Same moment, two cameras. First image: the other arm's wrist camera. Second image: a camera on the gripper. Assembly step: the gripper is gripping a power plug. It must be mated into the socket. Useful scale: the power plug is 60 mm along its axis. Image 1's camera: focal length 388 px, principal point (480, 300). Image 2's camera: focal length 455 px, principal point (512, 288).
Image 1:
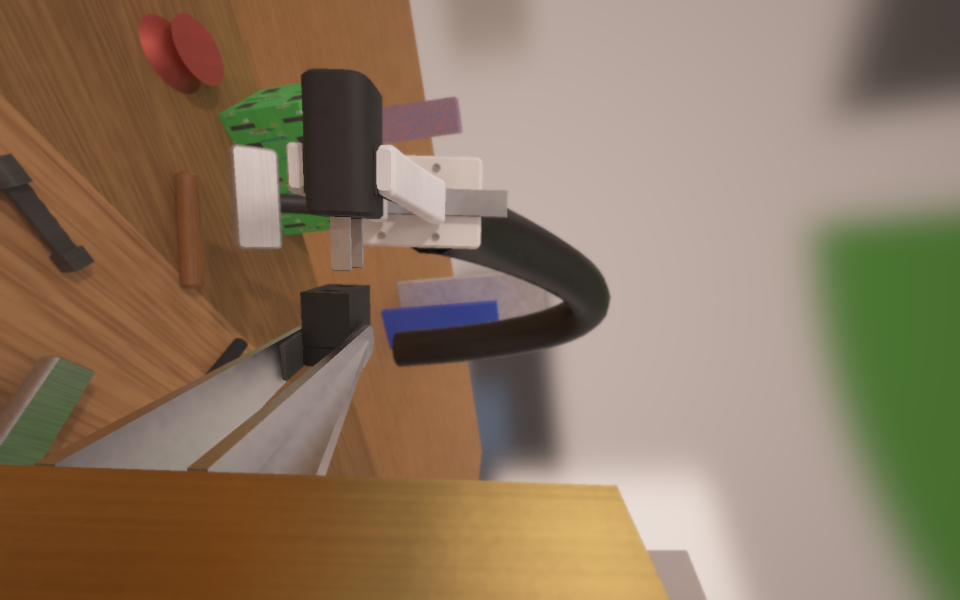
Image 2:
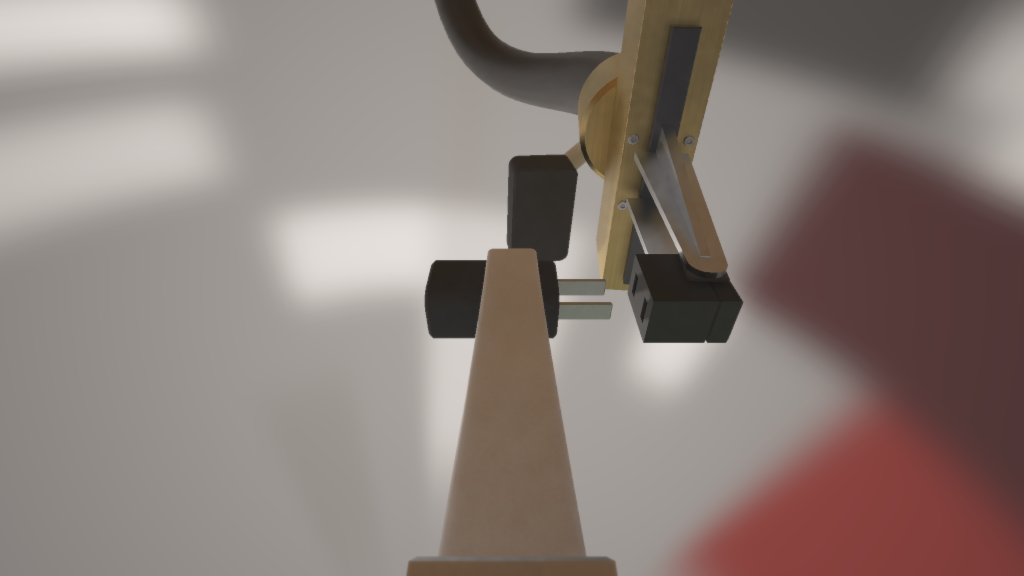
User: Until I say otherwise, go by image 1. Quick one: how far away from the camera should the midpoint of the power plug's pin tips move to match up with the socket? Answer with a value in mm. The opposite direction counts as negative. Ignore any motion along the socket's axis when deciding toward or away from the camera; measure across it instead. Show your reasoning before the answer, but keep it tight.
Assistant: Image 1: tip at (348, 269), socket at (337, 288)
Image 2: tip at (608, 298), socket at (639, 297)
Let g be the gap along the axis, d the offset away from image 1's camera, and s the offset to the right in image 1
s ≈ 3.7 mm
In image 1 it looks 6.6 mm out along the axis: 0.99 g + 0.13 d = 6.6
In image 2 it looks 10.2 mm out along the axis: 0.96 g - 0.25 d + 0.09 s = 10.2
Solving: g = 7.9 mm, d = -9.2 mm
So: 9.2

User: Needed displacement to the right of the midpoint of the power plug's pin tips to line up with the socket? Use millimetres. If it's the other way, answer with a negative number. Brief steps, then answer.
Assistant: Tip at (348, 269), socket at (337, 288)
Gap along the axis ≈ 7.8 mm
Pushed straight in, it lands at (348, 291)
Its miss has a component of 10.9 px to the right
Scale that way ≈ 2.93 px/mm
Offset = 10.9 / 2.93 = 3.7 mm
So: -3.7

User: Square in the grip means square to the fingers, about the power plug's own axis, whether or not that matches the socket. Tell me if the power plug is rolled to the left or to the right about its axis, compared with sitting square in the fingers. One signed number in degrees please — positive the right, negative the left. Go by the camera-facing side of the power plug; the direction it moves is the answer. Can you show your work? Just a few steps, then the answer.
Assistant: Across its tip, its midline runs from (339, 269) to (357, 269)
Square in the fingers, that would run from (339, 269) to (357, 269)
So it's rolled about 0°
So: 0

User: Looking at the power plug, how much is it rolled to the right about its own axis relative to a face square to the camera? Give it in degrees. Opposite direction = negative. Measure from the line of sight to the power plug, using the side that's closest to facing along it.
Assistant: -19
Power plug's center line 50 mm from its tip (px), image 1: (344, 117)
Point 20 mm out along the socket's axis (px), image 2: (576, 297)
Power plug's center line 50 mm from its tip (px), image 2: (462, 298)
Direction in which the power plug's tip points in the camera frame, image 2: [1.00, 0.00, 0.00]
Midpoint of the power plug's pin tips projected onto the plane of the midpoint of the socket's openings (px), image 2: (631, 298)

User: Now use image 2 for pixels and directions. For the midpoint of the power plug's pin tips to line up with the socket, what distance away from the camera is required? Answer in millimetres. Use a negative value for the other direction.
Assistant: -9.7

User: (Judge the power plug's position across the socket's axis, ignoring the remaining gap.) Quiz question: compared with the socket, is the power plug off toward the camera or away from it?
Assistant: Away from it
